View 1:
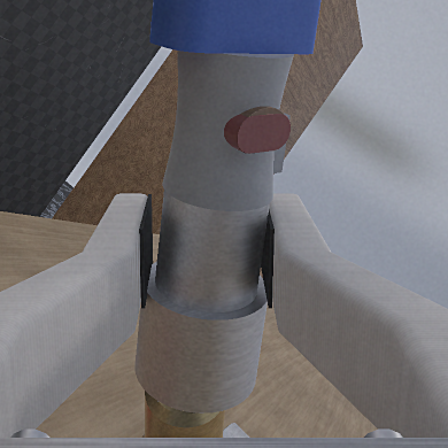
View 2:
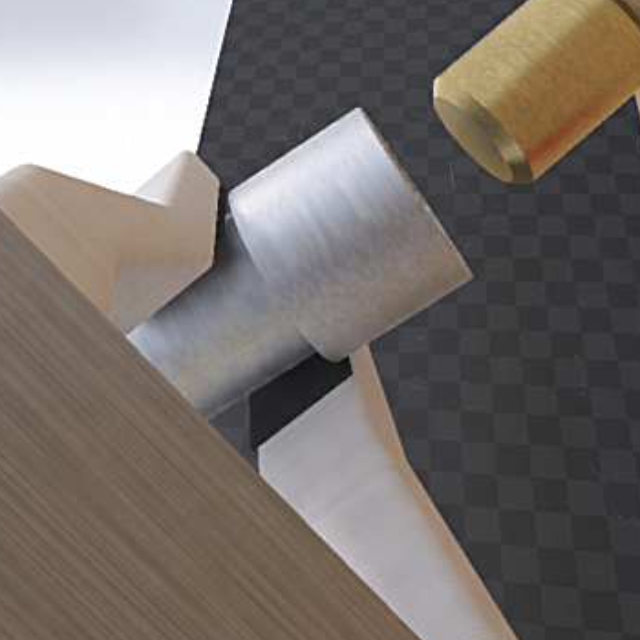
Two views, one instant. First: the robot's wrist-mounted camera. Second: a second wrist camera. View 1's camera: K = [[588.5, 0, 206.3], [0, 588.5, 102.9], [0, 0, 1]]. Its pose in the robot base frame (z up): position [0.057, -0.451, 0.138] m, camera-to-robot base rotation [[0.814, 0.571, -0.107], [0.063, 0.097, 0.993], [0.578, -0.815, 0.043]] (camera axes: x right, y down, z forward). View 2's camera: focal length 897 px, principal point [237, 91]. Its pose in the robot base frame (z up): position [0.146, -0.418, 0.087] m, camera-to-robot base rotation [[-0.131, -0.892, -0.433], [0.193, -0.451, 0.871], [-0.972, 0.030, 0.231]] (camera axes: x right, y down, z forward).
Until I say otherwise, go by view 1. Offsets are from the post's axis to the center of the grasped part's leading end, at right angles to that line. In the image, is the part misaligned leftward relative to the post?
No
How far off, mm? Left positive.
-2 mm
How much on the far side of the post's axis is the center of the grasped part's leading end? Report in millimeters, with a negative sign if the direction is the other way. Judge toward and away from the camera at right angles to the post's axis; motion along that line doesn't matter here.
-6
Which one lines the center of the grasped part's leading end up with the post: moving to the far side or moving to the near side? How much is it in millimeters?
Far side, 6 mm
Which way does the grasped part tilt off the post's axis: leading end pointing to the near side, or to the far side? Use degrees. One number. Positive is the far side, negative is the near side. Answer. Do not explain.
-12.1
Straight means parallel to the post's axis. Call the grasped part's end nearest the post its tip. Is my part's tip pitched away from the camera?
No.
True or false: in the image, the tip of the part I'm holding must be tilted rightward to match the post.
True
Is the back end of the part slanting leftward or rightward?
It slants rightward.
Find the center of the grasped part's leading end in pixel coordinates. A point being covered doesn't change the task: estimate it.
[195, 369]
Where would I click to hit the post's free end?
[185, 384]
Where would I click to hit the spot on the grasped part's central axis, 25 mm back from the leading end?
[207, 272]
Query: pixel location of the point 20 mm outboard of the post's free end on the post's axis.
[188, 324]
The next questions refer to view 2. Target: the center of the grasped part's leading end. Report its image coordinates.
[415, 189]
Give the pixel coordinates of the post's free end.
[471, 139]
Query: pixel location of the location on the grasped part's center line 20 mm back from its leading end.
[297, 265]
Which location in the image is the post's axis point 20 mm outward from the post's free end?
[370, 226]
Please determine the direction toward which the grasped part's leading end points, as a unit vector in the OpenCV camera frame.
[0.82, -0.55, -0.12]
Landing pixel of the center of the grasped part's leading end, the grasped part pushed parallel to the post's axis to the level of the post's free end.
[481, 133]
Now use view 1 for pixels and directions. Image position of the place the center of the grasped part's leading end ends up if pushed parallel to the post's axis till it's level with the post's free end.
[193, 405]
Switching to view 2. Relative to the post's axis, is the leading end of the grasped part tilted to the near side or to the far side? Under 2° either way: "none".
Near side
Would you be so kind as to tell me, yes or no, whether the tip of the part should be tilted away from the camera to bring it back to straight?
Yes
